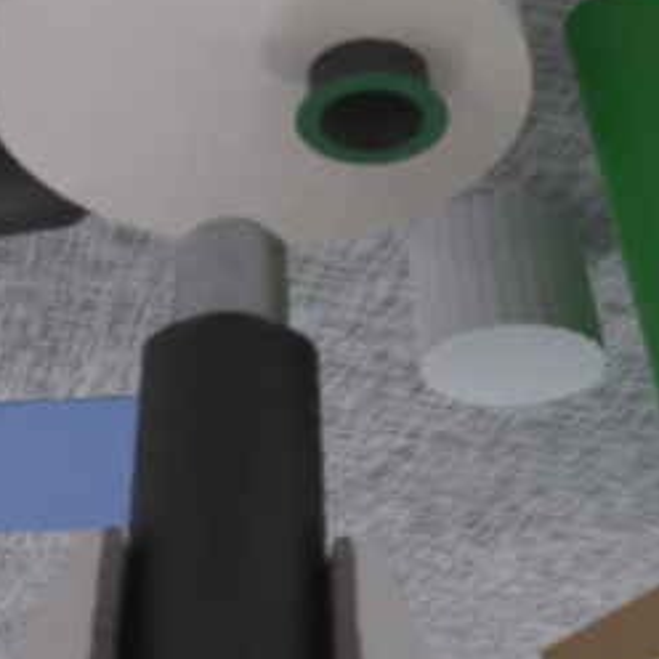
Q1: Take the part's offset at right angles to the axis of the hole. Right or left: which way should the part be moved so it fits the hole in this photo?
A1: right
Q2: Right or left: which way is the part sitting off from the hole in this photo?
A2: left
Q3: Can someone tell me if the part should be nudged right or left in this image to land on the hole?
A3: It should be nudged right.
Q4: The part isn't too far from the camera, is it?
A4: Yes, it is.
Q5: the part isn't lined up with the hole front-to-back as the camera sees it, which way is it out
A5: back, away from the camera
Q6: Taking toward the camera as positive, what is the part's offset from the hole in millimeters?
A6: -2 mm
